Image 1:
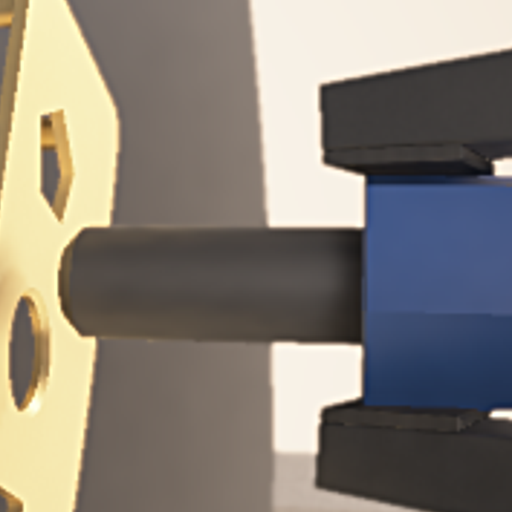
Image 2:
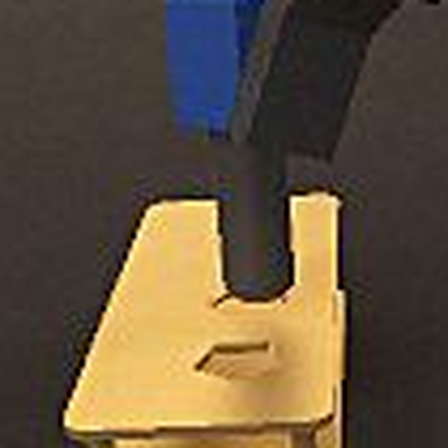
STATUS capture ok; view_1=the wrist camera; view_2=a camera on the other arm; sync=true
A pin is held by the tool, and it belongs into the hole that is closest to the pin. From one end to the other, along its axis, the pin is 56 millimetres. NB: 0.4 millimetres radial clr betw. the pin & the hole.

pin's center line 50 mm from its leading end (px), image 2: [239, 20]
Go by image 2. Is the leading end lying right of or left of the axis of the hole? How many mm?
right, 2 mm
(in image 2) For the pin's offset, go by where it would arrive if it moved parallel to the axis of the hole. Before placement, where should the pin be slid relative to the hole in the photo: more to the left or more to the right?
It should be slid more to the left.
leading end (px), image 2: [260, 293]
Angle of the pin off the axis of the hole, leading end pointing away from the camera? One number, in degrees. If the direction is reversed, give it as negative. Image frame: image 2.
0
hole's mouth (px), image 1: [30, 353]
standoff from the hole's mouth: 5 mm
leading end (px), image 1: [69, 282]
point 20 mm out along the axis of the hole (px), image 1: [199, 358]
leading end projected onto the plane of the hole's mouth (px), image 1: [32, 281]
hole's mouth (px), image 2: [248, 299]
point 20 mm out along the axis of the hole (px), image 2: [240, 199]
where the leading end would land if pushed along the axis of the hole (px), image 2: [261, 316]
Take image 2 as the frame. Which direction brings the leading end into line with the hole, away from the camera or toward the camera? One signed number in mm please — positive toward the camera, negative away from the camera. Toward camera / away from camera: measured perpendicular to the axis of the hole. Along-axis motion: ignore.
-8
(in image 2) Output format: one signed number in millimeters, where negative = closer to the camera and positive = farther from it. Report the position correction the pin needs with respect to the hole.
8
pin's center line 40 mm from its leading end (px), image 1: [418, 287]
